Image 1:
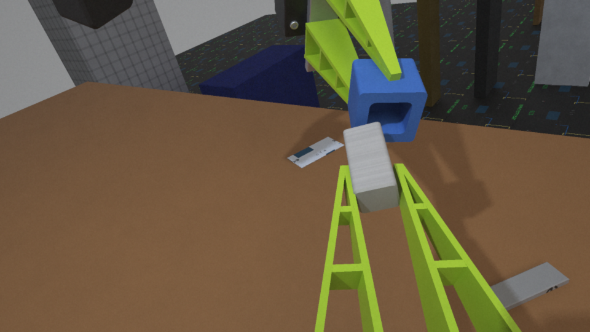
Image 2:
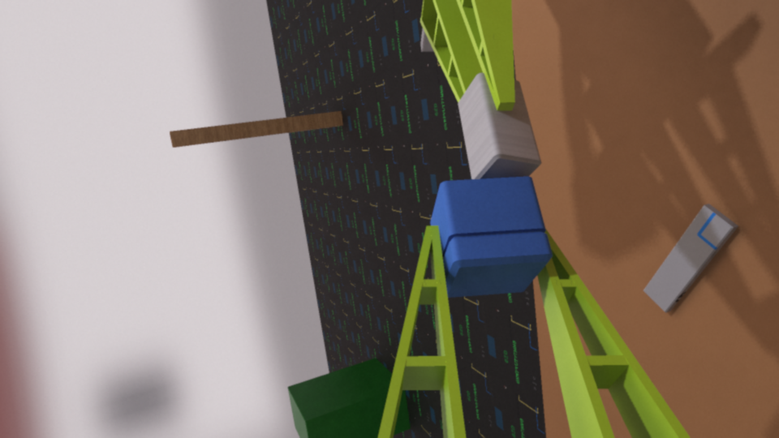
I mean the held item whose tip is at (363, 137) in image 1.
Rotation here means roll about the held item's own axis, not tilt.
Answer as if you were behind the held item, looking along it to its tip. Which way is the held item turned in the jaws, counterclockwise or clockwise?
counterclockwise
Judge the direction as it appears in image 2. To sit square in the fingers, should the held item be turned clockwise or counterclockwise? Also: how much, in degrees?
counterclockwise, 17°
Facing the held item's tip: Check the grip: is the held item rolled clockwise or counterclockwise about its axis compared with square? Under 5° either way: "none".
clockwise
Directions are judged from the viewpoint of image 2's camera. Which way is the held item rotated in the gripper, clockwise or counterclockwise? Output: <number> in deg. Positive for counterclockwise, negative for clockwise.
-17
